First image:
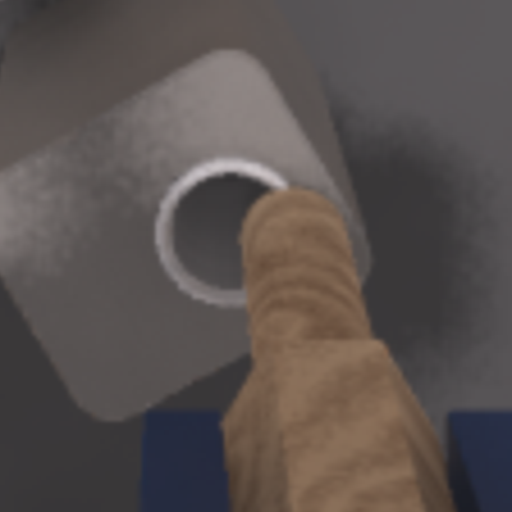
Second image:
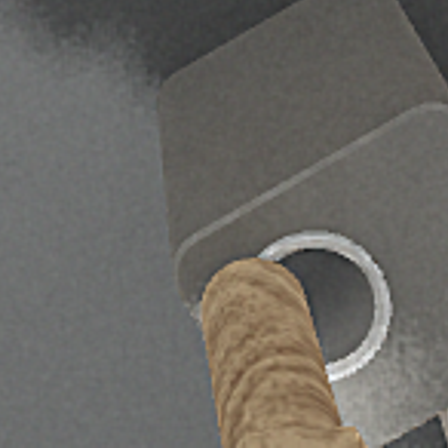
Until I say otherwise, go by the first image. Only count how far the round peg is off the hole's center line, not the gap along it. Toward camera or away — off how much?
2.0 mm away from the camera.
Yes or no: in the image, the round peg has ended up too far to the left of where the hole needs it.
No
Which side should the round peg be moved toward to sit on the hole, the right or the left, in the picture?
left
